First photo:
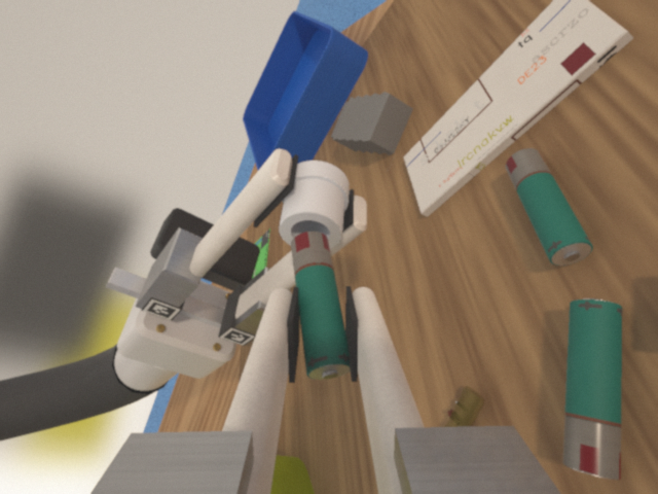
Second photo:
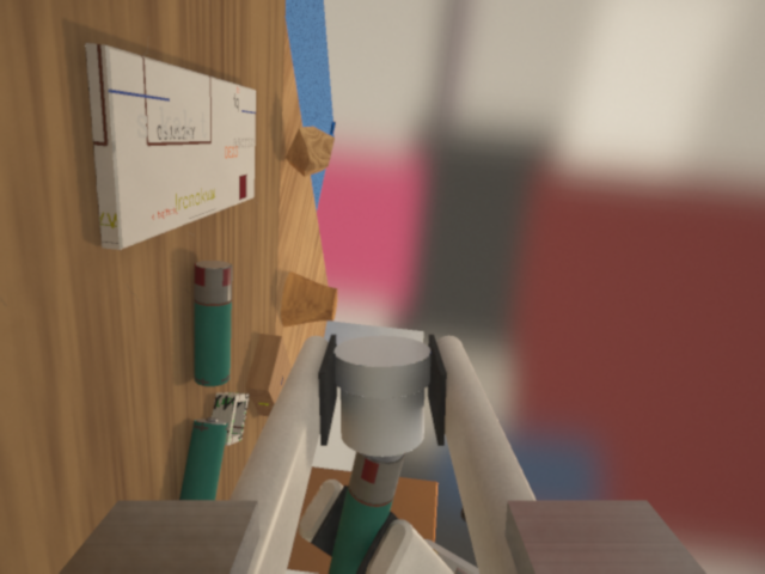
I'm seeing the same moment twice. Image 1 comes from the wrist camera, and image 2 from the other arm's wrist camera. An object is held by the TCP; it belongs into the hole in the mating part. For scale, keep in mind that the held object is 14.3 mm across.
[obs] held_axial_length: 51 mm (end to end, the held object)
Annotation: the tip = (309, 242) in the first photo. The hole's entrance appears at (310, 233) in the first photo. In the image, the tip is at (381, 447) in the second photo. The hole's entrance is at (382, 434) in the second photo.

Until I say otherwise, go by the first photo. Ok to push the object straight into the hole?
No. Swing the object's rear end 13 degrees left, pivoting on its tip. Then push it straight in.
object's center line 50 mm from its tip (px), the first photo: (329, 372)
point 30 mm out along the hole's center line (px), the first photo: (301, 301)
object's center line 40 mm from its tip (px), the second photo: (355, 553)
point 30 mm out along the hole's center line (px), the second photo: (382, 525)
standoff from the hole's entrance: 3.9 mm
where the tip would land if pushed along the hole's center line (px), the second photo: (381, 435)
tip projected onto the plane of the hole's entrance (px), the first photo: (310, 234)
